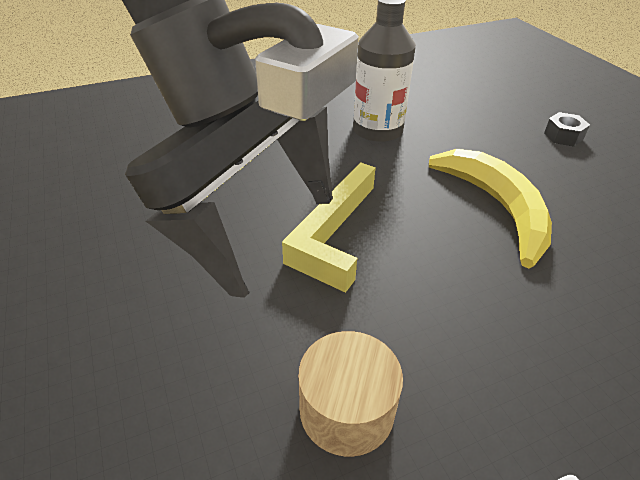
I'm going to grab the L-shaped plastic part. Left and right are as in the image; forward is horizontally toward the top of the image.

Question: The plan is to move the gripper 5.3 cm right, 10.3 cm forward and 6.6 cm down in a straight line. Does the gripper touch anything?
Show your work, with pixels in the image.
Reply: Path of the gripper's tip: (287, 244) to (354, 218)
Height above the table: 8.7 cm to 2.1 cm
After 12.0 cm, a finger hits the L-shaped plastic part at (316, 254).
Answer: Yes
